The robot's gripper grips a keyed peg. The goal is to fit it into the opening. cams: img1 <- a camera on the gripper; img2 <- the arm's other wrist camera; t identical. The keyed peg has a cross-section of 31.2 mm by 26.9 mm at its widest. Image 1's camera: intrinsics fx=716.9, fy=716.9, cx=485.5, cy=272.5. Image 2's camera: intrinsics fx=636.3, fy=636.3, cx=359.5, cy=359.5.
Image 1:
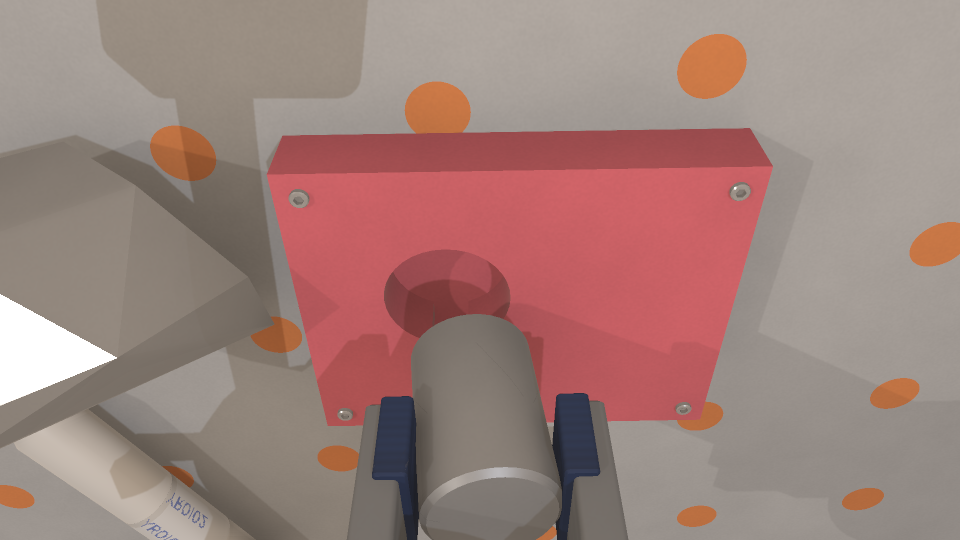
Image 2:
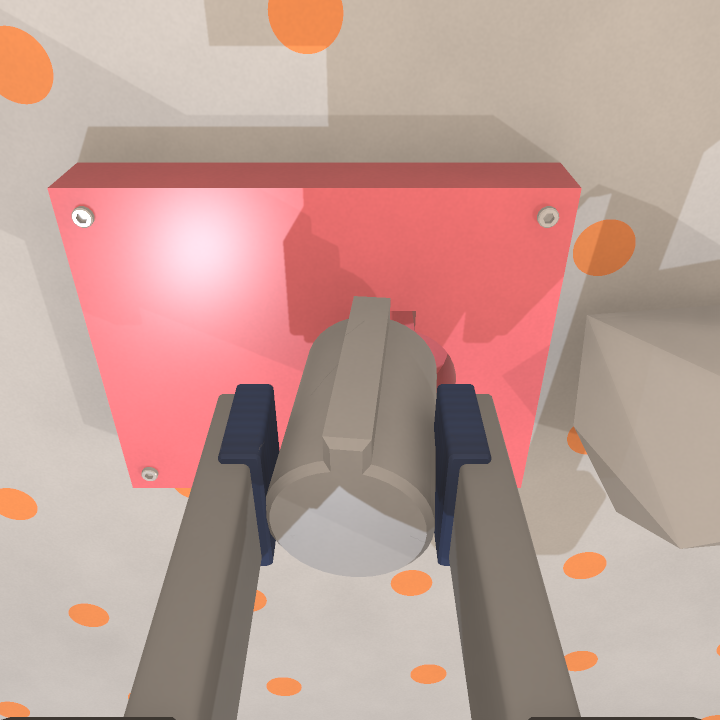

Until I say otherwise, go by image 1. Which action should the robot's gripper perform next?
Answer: Swing the keyed peg's rear end 6° left, pivoting on its leading end. Move the keyed peg 5 mm left and 9 mm to the near side. Then push it straight in.
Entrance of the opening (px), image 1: [447, 299]
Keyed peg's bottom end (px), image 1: [469, 354]
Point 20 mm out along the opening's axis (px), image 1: [444, 364]
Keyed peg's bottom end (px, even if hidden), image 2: [371, 368]
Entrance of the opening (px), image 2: [392, 382]
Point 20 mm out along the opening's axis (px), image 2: [396, 441]
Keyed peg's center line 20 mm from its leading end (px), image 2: [361, 433]
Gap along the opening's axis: 8 mm
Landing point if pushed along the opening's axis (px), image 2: [371, 346]
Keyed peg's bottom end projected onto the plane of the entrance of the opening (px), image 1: [470, 329]
